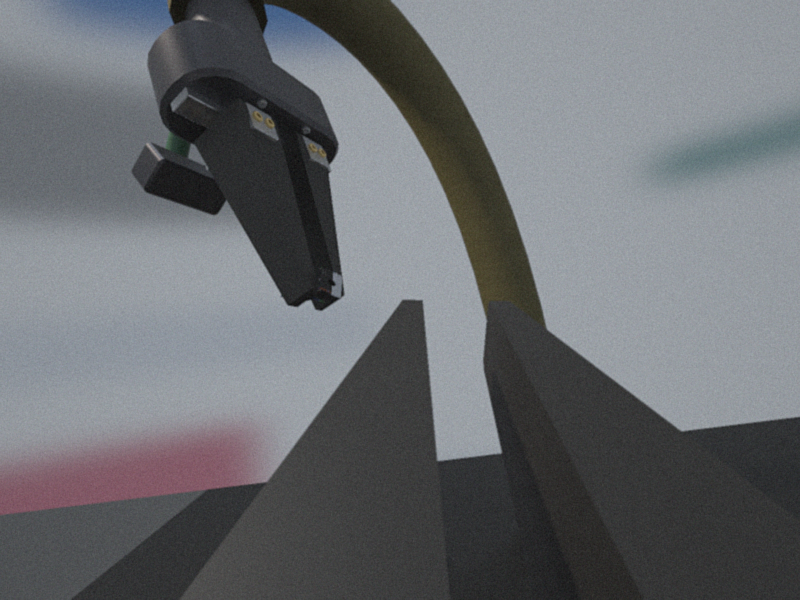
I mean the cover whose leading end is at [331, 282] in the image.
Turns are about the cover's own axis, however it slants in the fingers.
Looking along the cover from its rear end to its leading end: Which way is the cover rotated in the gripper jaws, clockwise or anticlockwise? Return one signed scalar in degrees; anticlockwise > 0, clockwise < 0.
11.5
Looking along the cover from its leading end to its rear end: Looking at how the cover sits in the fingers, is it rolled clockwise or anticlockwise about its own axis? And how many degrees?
Clockwise, 11.5°
